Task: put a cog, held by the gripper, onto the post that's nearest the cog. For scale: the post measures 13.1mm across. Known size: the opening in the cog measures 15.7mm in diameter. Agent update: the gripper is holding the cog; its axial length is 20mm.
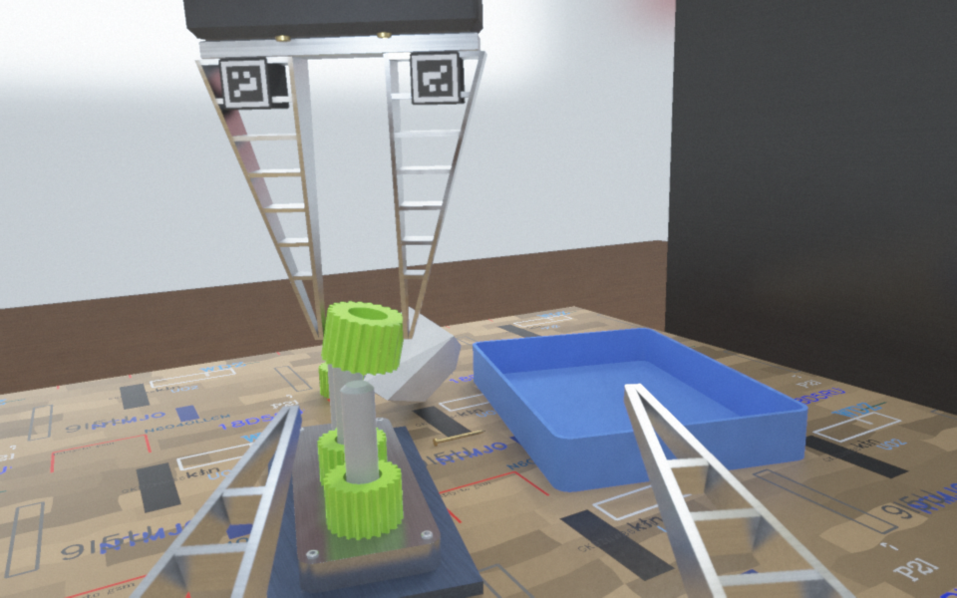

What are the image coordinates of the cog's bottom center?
(360, 360)
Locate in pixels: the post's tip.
(357, 383)
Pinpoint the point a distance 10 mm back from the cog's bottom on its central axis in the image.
(364, 336)
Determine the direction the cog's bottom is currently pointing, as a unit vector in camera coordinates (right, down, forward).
[-0.19, 0.95, 0.24]
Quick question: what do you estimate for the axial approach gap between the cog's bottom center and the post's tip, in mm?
8
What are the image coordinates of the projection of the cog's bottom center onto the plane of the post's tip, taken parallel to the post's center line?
(361, 379)
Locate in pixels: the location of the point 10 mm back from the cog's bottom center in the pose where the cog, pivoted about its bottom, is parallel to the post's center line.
(359, 335)
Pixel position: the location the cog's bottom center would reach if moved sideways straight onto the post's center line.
(356, 364)
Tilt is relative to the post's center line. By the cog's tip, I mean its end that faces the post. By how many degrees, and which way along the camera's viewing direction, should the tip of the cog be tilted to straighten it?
4.5° toward the camera
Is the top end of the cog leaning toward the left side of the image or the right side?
Right side
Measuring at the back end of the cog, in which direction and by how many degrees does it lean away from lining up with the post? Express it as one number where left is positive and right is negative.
-11.6°
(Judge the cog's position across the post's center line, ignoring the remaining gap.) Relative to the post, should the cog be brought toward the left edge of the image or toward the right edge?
It should be brought toward the left edge.
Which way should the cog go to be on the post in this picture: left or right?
left
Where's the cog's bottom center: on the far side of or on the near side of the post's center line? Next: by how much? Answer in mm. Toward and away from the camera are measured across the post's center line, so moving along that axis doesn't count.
5 mm to the far side
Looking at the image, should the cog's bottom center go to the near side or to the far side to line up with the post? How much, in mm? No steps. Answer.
5 mm to the near side
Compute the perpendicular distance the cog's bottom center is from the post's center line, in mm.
5
